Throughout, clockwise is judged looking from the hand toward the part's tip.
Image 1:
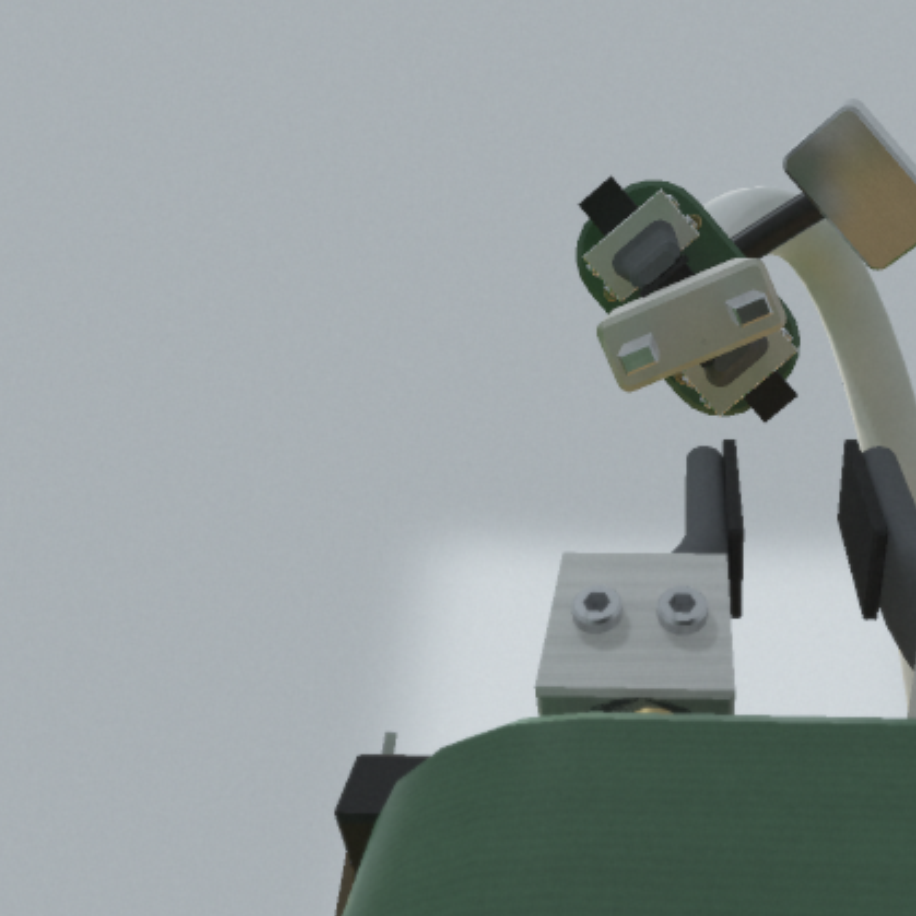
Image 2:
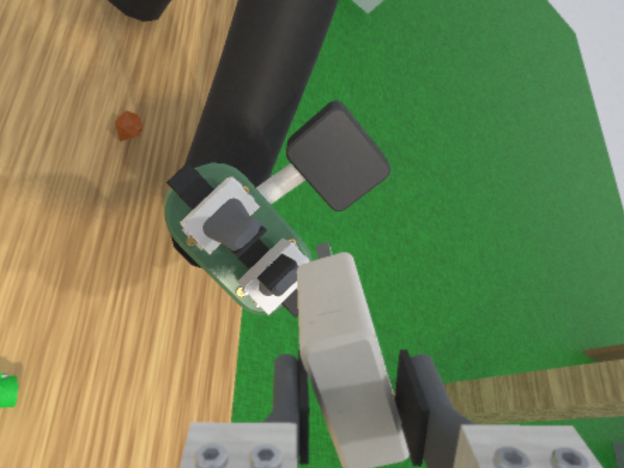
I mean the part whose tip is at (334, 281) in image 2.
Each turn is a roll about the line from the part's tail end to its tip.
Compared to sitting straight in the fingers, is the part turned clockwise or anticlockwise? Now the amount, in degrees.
anticlockwise, 18 degrees
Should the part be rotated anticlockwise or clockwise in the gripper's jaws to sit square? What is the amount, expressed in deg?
clockwise, 18 degrees
